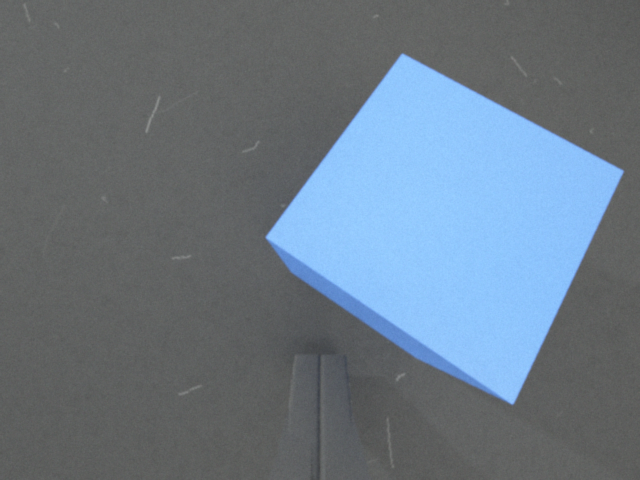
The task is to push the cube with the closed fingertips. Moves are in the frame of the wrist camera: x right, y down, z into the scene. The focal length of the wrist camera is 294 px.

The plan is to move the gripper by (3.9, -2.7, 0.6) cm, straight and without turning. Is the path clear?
No.
